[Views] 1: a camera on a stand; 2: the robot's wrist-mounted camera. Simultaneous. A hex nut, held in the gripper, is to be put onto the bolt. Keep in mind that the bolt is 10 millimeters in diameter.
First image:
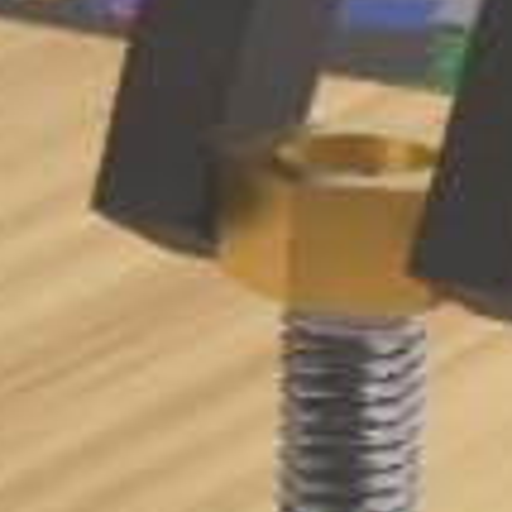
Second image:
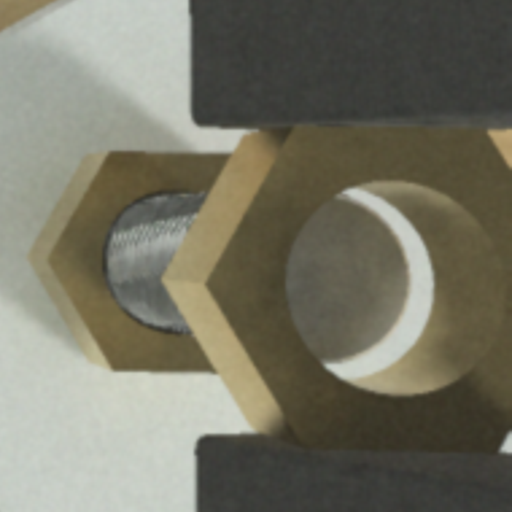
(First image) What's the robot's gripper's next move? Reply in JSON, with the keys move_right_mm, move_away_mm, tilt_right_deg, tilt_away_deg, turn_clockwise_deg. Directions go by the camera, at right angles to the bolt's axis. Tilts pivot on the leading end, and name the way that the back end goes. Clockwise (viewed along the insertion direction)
{"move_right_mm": -0.1, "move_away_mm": 0.2, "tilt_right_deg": 0, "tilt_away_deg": -1, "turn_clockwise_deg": 0}
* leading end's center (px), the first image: [356, 278]
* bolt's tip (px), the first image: [354, 305]
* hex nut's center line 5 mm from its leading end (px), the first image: [358, 205]
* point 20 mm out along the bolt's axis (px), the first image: [365, 13]
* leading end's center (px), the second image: [333, 281]
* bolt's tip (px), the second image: [323, 277]
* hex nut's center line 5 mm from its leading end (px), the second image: [368, 284]
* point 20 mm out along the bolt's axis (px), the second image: [481, 294]
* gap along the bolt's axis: 1.9 mm
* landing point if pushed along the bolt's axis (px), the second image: [320, 280]
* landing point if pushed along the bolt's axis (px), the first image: [354, 306]
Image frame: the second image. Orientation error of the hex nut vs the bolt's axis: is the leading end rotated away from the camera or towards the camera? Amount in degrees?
0°
